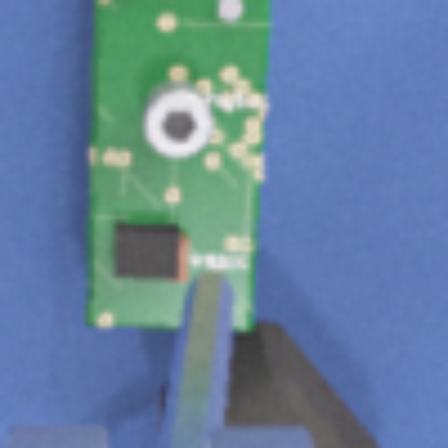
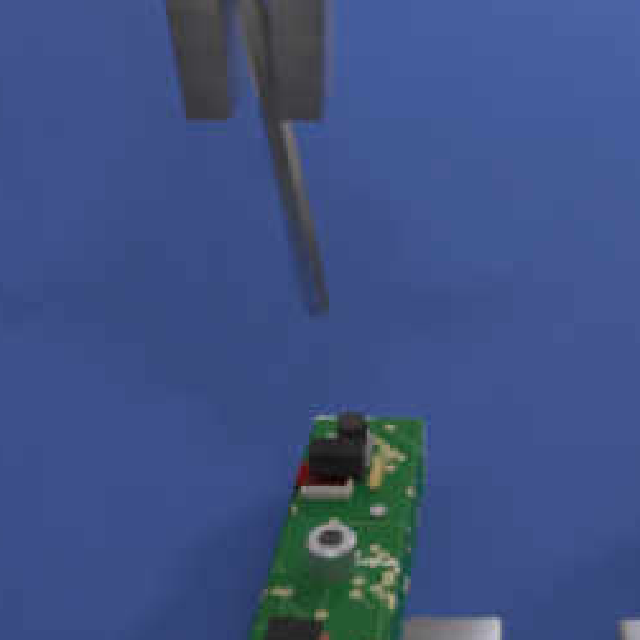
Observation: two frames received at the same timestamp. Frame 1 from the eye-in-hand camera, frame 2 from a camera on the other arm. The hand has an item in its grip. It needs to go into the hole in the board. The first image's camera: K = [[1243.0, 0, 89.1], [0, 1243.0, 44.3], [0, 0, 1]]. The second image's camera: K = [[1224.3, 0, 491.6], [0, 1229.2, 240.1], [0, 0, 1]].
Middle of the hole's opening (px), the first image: (178, 125)
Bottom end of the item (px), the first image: (210, 289)
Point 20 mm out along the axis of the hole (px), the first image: (188, 179)
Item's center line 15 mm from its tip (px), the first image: (200, 367)
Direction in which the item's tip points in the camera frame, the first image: [0.15, -0.23, 0.96]
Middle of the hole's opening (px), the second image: (330, 538)
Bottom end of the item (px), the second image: (317, 311)
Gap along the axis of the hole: 46.2 mm
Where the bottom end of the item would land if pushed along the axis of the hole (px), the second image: (332, 543)
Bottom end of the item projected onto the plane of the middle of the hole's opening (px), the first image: (182, 135)

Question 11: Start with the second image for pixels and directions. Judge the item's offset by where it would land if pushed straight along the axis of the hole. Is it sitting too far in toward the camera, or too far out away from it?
Too far in toward the camera

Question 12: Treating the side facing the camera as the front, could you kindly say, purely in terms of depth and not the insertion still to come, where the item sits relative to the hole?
In front of it

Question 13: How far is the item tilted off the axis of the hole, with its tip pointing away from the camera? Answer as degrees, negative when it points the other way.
-2

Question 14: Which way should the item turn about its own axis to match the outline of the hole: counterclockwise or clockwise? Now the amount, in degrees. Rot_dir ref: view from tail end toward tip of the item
Can't tell exactly from this view: probably between 13 degrees clockwise and 19 degrees counterclockwise. A closer look or another angle would help.
